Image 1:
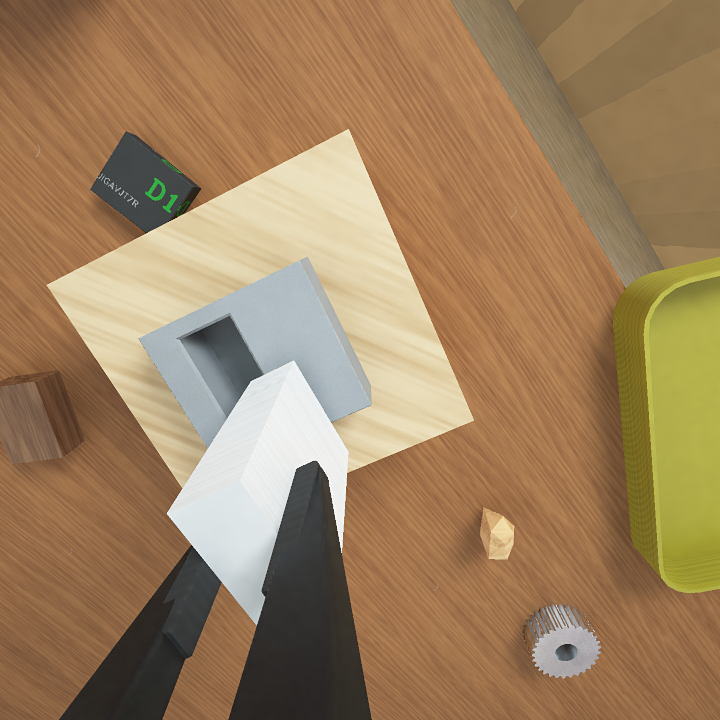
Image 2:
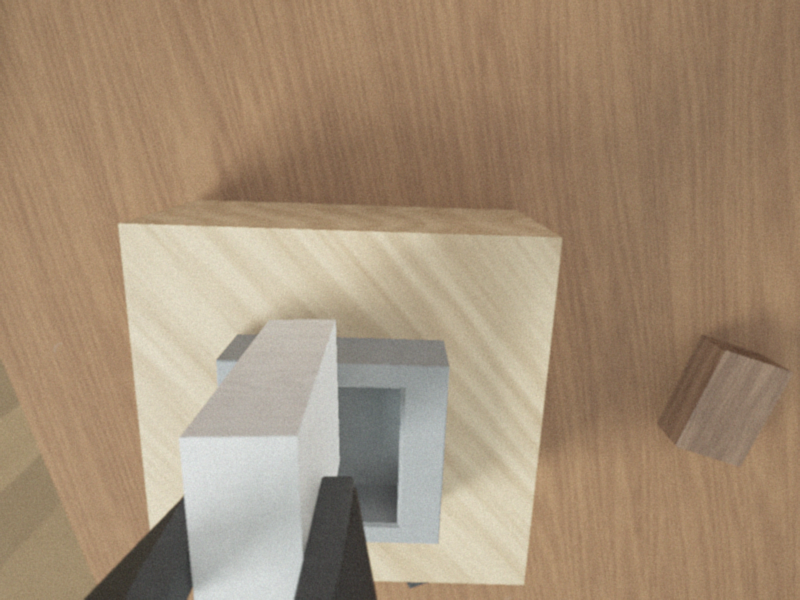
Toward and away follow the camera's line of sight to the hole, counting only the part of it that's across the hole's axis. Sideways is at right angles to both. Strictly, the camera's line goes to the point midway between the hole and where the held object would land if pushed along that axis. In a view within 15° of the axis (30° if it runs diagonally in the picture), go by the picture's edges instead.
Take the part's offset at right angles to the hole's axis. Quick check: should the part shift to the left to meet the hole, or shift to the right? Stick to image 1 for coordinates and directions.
It should shift to the left.

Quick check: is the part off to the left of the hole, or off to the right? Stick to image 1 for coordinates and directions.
It's off to the right.

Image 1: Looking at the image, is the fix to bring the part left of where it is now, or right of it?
The fix is to bring it left.

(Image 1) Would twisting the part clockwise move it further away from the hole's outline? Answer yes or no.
No

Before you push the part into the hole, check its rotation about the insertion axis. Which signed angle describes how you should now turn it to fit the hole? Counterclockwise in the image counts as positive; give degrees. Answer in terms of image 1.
-1.8°

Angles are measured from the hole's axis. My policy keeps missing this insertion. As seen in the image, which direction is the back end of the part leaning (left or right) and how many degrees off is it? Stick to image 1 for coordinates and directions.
Right, 1.6 degrees

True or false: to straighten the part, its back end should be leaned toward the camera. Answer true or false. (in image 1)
true

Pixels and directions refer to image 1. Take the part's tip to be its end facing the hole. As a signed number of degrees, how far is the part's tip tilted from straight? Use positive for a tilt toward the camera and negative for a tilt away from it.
+2.8°
